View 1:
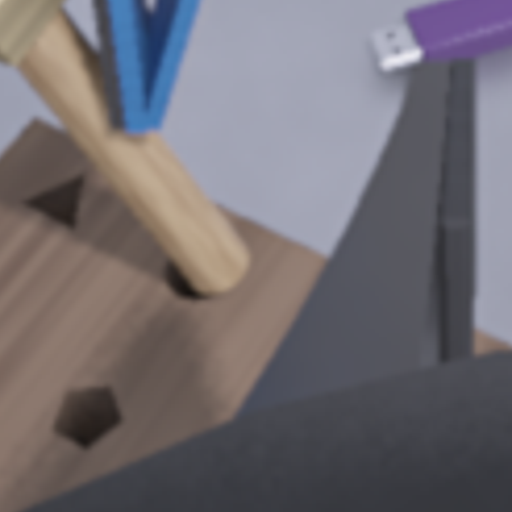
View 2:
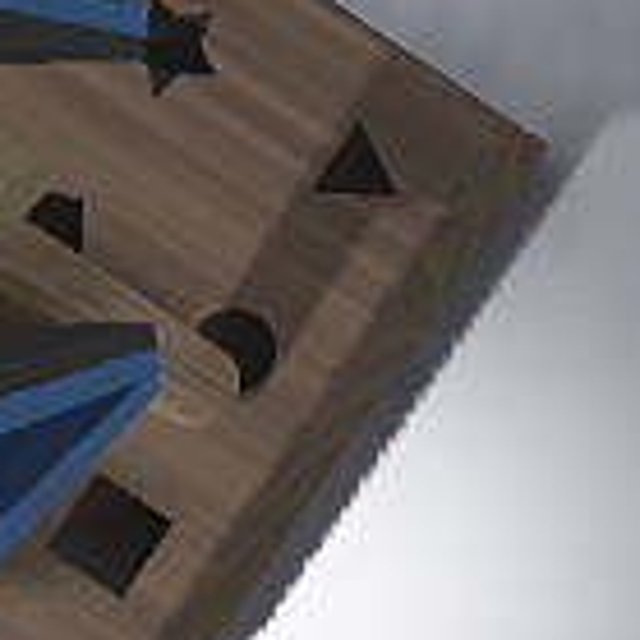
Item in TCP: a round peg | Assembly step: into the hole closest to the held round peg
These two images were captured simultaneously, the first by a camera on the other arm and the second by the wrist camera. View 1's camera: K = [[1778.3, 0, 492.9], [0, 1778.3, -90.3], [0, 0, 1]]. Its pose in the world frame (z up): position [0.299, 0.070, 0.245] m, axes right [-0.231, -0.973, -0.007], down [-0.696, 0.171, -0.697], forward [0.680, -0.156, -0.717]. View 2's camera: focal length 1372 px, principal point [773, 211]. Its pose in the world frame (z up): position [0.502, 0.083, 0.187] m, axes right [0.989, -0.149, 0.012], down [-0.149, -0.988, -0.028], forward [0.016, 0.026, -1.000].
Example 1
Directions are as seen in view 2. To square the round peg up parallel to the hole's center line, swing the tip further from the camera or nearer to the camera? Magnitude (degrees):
5 degrees nearer

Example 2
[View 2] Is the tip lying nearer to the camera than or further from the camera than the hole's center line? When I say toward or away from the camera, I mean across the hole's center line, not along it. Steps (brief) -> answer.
View 2: tip at [201, 386], hole at [233, 351]
View 1: tip at [221, 268], hole at [198, 271]
Let g be the gap along the axis, d the offset away from view 2's camera, and s the offset downward in view 2
s ≈ 3.1 mm
In view 2 it looks 3.8 mm out along the axis: 0.36 g + 0.93 d - 0.02 s = 3.8
In view 1 it looks -0.4 mm out along the axis: 0.56 g - 0.83 d = -0.4
Solving: g = 3.5 mm, d = 2.8 mm
=> further

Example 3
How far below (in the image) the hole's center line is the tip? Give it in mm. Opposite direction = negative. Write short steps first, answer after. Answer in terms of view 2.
Tip at [201, 386], hole at [233, 351]
Gap along the axis ≈ 3.4 mm
Pushed straight in, it lands at [214, 383]
Its miss has a component of 27.8 px toward the bottom of the picture
Scale that way ≈ 8.96 px/mm
Offset = 27.8 / 8.96 = 3.1 mm
=> 3.1

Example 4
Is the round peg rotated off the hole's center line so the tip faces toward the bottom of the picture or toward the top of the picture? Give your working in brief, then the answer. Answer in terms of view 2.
Tip at [201, 386]
30 mm back along its center line: [78, 317]
If it were straight, that would be at [63, 421]
The difference has a component of 98.4 px toward the top of the picture
At about 11.38 px/mm, that's 98.4 / 11.38 = 8.6 mm
Its rear end leans asin(8.6 / 30) = 17° that way, so its tip points toward the bottom of the picture
=> down

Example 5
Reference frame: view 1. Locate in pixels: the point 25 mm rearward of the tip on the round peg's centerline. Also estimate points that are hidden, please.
[141, 166]

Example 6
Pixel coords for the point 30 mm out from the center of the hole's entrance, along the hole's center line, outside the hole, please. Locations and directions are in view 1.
[169, 141]

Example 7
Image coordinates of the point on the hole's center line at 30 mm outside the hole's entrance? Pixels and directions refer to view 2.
[105, 375]

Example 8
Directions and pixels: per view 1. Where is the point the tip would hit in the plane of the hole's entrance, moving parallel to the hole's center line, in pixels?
[224, 281]
